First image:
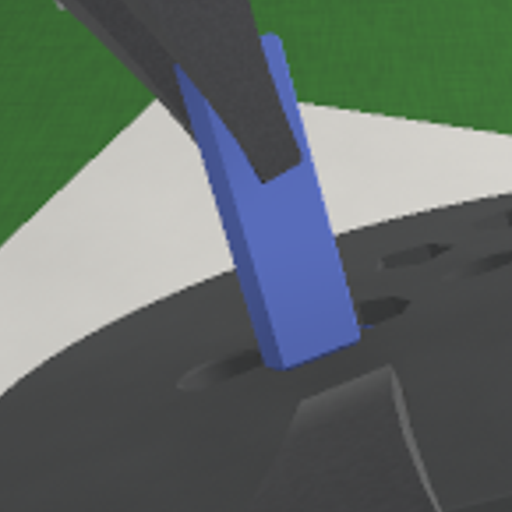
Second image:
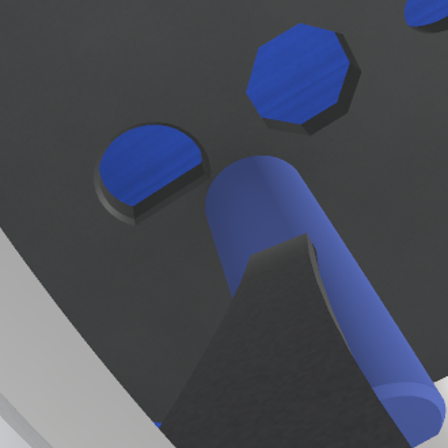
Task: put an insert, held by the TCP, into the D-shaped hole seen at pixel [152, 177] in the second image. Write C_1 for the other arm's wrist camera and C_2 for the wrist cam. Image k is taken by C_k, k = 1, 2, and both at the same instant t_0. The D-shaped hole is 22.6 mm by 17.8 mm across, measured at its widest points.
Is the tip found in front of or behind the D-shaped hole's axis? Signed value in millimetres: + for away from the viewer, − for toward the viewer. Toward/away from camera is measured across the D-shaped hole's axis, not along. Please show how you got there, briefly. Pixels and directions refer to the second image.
The second image: tip at x=254, y=199, D-shaped hole at x=152, y=177
The first image: tip at x=313, y=353, D-shaped hole at x=227, y=368
Let g be the gap along the axis, d the offset away from the second image's camera, and s the offset to the right in the second image
s ≈ 19.1 mm
In the second image it looks 8.6 mm out along the axis: 0.45 g + 0.88 d - 0.15 s = 8.6
In the first image it looks -2.5 mm out along the axis: 0.96 g - 0.28 d = -2.5
Solving: g = 1.0 mm, d = 12.5 mm
Answer: 12.5
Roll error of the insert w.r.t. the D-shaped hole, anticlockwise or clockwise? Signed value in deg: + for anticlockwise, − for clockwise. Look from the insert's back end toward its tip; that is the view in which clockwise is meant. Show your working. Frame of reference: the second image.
Across its tip, its midline runs from x=215, y=221 to x=294, y=177
Matched to the D-shaped hole, that would run from x=216, y=223 to x=293, y=175
So it's rolled about 4° clockwise
Answer: -4
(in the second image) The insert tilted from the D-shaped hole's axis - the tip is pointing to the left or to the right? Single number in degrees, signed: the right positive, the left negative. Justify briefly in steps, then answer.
Tip at x=254, y=199
10 mm back along its center line: x=265, y=223
If it were straight, that would be at x=265, y=223
The difference has a component of 0.0 px to the right
At about 4.9 px/mm, that's 0.0 / 4.9 = 0.0 mm
Its back end leans asin(0.0 / 10) = 0° that way
Answer: 0
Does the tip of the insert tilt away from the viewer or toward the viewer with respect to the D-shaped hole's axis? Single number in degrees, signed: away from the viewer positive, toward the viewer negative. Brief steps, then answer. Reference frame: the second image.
If it were straight, the insert would be seen about 32° from end-on
It's seen about 32° from end-on
Its back end leans 32 - 32 = 0°
Answer: 0
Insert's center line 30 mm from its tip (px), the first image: x=276, y=224
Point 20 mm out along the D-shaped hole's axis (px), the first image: x=202, y=288
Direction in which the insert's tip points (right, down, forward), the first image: [0.26, 0.92, 0.28]
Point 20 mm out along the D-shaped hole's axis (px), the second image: x=161, y=226
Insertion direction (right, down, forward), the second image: [-0.25, -0.48, 0.84]
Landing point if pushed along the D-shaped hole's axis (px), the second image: x=253, y=197
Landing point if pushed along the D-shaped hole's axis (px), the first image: x=314, y=357
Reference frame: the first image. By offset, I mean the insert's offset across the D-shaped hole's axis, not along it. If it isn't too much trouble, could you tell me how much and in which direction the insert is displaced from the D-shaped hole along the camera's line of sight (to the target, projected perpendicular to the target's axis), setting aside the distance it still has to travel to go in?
11.6 mm toward the camera
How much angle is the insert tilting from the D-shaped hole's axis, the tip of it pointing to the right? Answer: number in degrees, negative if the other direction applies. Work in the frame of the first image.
0
